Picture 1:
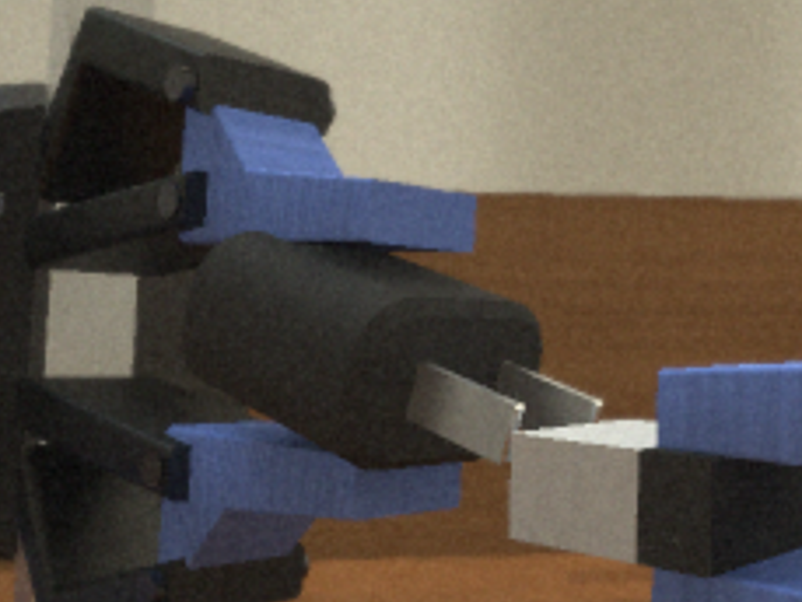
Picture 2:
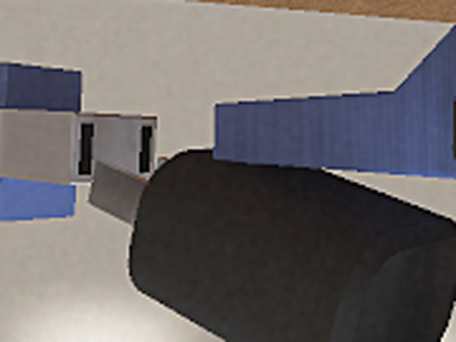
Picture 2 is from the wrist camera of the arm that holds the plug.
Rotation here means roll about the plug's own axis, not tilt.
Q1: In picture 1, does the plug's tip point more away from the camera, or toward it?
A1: Toward
